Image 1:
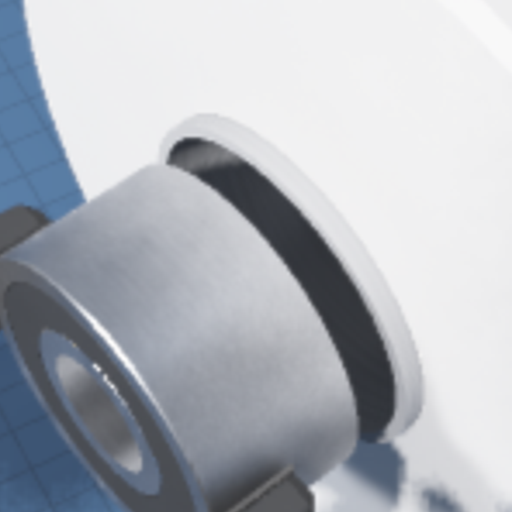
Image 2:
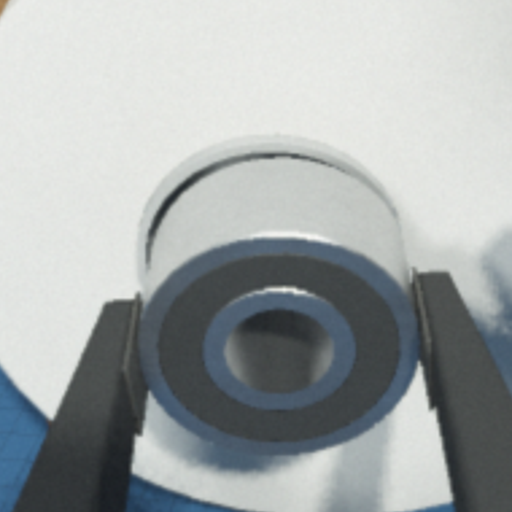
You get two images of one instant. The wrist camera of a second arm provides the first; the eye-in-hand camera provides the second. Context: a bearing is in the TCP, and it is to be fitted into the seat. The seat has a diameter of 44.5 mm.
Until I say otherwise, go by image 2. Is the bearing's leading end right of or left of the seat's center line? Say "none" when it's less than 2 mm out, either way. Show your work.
Leading end at x=279, y=267, seat at x=270, y=257
Gap along the axis ≈ 7.5 mm
Pushed straight in, it lands at x=278, y=241
Its miss has a component of 8.6 px right
Scale that way ≈ 5.62 px/mm
Offset = 8.6 / 5.62 = 1.5 mm
=> none

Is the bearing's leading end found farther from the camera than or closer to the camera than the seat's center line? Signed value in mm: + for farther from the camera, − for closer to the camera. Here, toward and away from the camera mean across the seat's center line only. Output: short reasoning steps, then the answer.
Image 2: leading end at x=279, y=267, seat at x=270, y=257
Image 1: leading end at x=239, y=316, seat at x=276, y=288
Let g be the gap along the axis, d the offset away from image 2's camera, and s the offset to the right in image 2
s ≈ 1.5 mm
In image 2 it looks 1.7 mm out along the axis: 0.61 g + 0.8 d - 0.01 s = 1.7
In image 1 it looks 5.7 mm out along the axis: 0.94 g + 0.32 d - 0.12 s = 5.7
Solving: g = 7.5 mm, d = -3.5 mm
=> -3.5
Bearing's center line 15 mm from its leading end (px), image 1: x=141, y=384
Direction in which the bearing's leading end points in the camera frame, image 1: [0.75, -0.52, 0.39]
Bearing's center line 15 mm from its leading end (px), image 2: x=279, y=325
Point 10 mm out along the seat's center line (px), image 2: x=270, y=293
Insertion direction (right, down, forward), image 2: [-0.03, -0.46, 0.89]
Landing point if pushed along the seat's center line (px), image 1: x=286, y=283

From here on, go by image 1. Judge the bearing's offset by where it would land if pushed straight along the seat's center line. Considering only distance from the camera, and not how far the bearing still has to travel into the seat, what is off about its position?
It is too close to the camera

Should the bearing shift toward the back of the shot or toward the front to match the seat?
Toward the back
